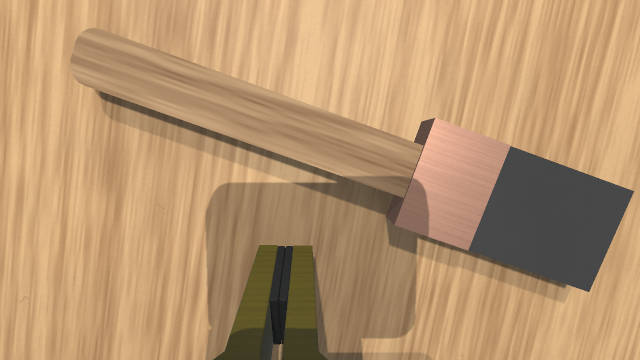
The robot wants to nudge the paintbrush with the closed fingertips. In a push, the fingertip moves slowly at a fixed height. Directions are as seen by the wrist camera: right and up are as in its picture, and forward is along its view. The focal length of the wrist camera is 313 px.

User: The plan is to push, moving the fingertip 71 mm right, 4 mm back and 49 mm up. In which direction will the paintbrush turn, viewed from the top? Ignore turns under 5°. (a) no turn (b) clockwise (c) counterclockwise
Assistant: c

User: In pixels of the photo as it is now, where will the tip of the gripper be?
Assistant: (491, 129)

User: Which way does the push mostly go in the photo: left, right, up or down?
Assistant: right

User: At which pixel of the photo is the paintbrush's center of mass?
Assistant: (391, 164)

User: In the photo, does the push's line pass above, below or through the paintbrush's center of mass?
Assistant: Below it
